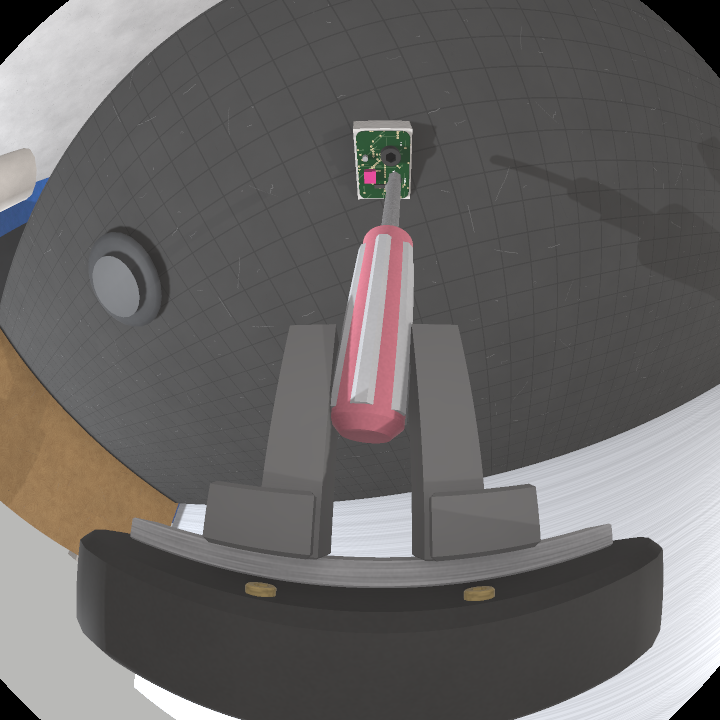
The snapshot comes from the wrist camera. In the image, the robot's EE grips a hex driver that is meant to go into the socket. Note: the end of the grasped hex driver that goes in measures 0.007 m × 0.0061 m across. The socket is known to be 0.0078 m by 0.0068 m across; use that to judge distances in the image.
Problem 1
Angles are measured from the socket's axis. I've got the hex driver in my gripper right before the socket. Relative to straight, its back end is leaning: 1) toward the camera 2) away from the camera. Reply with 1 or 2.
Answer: 2
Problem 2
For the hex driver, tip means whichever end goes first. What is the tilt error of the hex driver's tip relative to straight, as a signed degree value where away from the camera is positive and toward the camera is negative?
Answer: -3°
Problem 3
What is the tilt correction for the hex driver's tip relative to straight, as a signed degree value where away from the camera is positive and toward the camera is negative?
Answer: +3°
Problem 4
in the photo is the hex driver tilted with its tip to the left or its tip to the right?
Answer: right
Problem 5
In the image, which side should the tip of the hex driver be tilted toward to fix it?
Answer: Left
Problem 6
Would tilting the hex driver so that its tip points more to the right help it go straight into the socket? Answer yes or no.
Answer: no
